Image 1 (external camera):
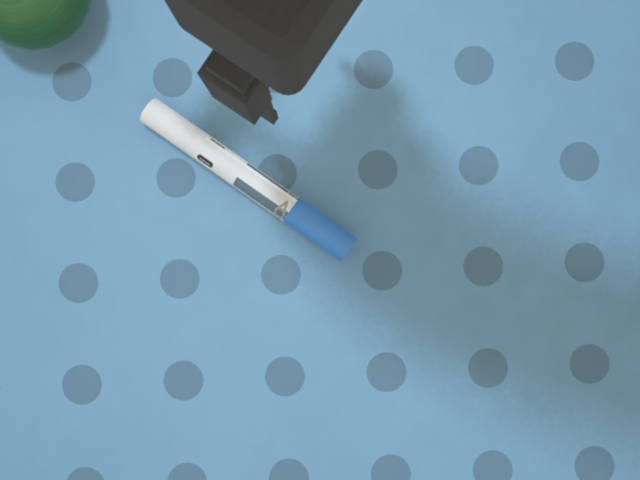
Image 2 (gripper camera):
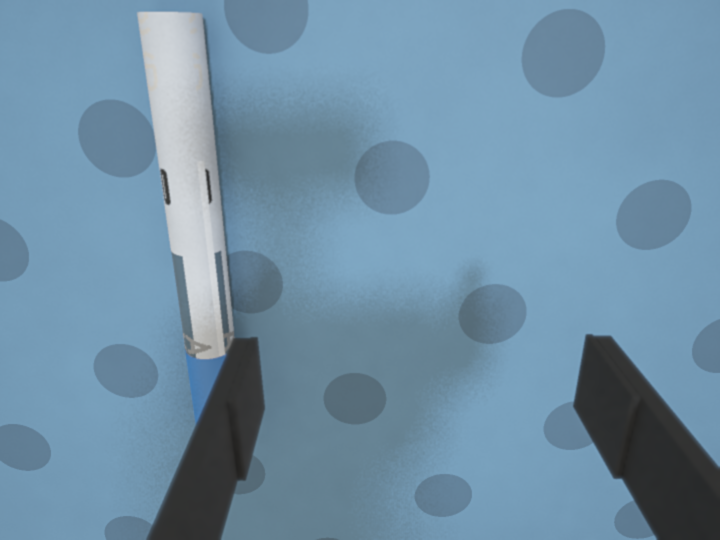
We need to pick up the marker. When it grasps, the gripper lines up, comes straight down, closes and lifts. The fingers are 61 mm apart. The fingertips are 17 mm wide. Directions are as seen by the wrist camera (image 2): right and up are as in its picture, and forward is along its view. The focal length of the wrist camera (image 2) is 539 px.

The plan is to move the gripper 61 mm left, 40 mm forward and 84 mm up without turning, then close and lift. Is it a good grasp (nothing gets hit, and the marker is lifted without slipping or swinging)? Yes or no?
Yes

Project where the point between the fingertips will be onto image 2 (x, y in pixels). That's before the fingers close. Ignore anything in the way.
(175, 27)

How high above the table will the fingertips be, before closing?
5 mm
